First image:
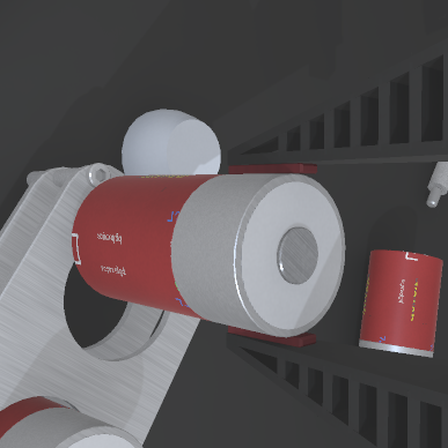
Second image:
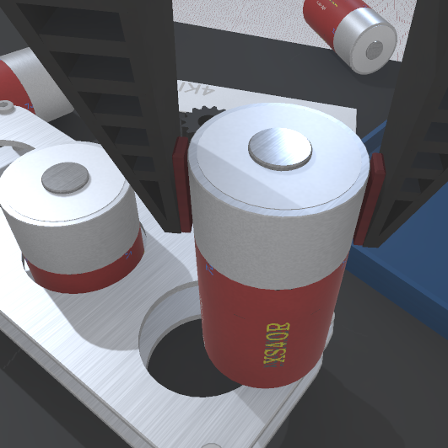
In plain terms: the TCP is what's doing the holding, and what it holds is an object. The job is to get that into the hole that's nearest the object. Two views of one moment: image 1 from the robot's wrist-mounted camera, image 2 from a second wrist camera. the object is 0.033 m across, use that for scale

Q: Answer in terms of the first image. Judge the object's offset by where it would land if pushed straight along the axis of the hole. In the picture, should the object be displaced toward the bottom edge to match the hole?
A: Yes
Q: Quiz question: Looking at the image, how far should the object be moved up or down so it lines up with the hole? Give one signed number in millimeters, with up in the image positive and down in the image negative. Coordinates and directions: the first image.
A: -16 mm
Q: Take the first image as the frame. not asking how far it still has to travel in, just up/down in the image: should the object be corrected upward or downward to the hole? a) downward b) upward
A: a
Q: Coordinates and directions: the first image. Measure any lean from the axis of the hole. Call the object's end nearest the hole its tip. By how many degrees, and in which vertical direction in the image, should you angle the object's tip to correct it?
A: 2° down
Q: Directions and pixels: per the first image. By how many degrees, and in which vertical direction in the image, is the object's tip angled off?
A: 2° up
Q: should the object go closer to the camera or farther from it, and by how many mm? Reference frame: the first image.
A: farther from the camera, 3 mm
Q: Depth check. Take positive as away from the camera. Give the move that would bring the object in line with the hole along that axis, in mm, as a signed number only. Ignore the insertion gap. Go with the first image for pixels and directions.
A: +3
